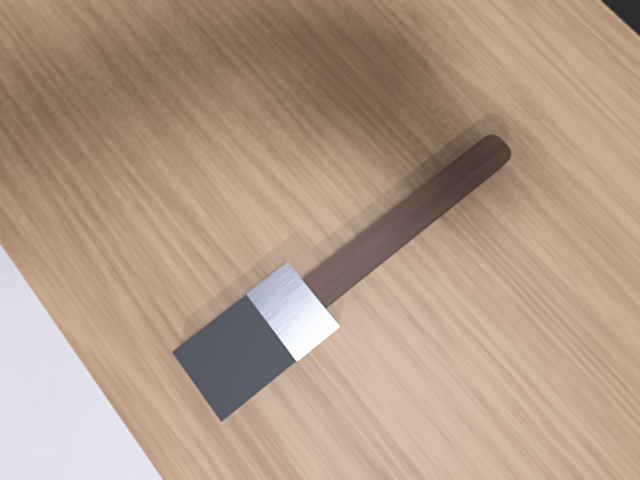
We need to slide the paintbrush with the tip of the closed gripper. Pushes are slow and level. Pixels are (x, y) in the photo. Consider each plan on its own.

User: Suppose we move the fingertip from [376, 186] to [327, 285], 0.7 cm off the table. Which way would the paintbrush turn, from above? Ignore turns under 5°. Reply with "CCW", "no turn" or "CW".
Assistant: CW

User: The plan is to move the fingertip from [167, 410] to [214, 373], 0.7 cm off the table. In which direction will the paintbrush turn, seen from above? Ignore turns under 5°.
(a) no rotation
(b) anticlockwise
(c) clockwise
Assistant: a

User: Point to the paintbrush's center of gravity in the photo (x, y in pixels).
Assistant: [328, 282]
